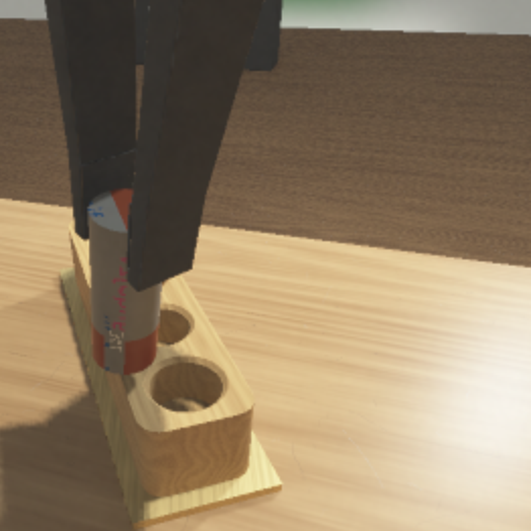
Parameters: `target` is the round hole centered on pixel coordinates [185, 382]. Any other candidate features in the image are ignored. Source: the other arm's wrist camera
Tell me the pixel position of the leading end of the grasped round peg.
x=124, y=350

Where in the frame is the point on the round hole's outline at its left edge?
x=148, y=384

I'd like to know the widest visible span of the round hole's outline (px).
74 px

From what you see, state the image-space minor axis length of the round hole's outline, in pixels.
50 px

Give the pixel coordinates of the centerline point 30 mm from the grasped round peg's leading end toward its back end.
x=126, y=286

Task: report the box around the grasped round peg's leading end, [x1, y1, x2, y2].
[92, 328, 156, 374]

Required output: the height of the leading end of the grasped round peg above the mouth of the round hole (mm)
8.1 mm

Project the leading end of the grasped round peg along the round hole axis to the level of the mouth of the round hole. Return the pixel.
x=125, y=367

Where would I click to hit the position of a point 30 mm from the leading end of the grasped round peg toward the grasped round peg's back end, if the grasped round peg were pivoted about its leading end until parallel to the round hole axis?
x=118, y=280

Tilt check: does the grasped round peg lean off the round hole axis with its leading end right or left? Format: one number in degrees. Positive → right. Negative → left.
-5

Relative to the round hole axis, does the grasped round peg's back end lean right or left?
Right

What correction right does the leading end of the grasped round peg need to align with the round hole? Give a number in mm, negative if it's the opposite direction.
21.4

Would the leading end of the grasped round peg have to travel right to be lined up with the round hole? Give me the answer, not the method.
Yes

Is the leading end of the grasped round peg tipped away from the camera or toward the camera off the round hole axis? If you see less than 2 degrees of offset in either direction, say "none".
Away

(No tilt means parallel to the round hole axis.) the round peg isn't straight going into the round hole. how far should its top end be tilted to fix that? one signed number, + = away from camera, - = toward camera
+7°

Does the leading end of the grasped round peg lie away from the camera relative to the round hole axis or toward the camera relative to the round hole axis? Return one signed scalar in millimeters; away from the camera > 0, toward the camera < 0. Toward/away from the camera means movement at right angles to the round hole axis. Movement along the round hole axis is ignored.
9.9

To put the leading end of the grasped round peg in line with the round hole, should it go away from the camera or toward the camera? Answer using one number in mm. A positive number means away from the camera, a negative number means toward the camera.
-9.9
